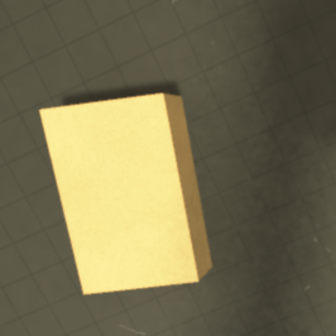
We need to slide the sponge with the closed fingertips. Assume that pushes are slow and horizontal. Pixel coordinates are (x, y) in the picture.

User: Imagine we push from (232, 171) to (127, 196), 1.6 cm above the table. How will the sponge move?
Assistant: It slides along with almost no turn.

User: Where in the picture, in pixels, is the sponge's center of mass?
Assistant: (132, 194)

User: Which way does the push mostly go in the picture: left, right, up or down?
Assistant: left
